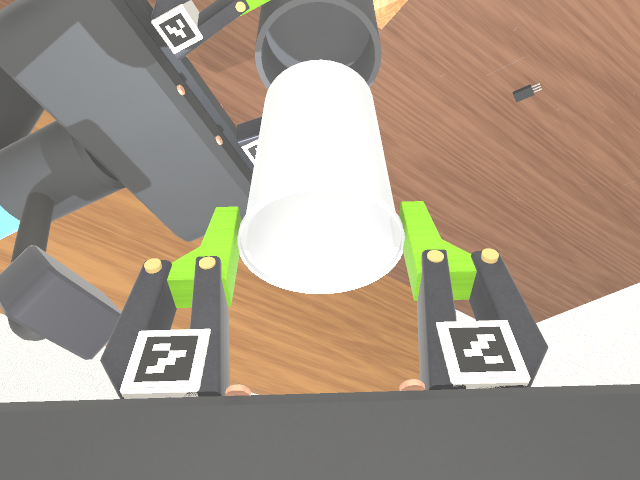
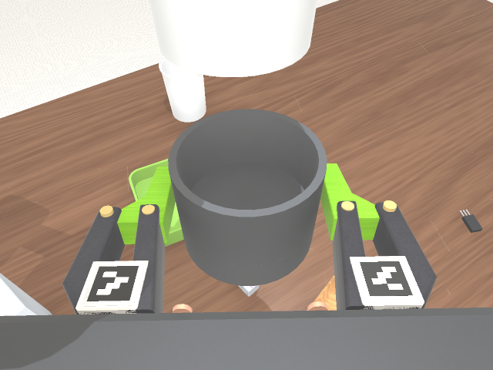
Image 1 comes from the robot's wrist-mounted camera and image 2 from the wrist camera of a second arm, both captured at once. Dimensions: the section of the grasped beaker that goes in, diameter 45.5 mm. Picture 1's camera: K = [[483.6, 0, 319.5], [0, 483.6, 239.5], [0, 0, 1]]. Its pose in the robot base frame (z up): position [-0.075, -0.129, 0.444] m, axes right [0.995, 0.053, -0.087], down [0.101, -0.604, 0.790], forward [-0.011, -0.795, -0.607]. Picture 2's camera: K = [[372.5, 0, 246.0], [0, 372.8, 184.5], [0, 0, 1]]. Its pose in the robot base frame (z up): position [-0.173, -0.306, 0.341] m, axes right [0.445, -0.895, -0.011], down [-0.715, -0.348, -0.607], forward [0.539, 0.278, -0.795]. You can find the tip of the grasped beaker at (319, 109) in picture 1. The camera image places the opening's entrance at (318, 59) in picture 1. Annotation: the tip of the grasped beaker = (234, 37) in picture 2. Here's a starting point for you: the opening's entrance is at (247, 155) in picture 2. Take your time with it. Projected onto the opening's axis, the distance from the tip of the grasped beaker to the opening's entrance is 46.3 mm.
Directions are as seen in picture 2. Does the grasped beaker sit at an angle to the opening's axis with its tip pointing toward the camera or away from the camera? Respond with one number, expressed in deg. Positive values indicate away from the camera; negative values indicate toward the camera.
0.0

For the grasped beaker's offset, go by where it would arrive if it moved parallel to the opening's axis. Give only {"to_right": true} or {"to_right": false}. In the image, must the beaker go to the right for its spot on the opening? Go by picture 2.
{"to_right": true}

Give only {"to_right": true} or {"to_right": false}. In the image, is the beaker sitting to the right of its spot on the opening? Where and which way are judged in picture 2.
{"to_right": false}

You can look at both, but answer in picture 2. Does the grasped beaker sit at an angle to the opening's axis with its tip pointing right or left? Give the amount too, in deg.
0.0 deg

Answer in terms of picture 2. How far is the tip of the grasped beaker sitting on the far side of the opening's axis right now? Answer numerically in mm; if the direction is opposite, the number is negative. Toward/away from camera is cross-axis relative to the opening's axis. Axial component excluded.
2

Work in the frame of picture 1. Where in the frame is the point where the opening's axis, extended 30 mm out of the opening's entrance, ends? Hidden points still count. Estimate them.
(318, 95)

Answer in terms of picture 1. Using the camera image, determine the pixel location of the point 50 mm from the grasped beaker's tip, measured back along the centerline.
(320, 194)

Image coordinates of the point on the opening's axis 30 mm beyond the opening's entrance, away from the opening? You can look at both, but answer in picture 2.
(246, 87)

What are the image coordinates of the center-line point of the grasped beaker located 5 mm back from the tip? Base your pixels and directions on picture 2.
(234, 20)

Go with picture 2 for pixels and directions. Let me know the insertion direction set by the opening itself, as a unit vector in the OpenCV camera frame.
[0.01, 0.69, 0.73]

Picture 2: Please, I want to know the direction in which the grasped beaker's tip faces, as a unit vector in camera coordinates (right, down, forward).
[0.01, 0.69, 0.73]

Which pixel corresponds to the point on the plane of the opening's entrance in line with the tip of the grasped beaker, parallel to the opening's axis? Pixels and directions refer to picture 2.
(238, 152)

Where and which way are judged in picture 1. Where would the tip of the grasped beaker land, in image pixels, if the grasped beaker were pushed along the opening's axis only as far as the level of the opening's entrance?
(318, 52)
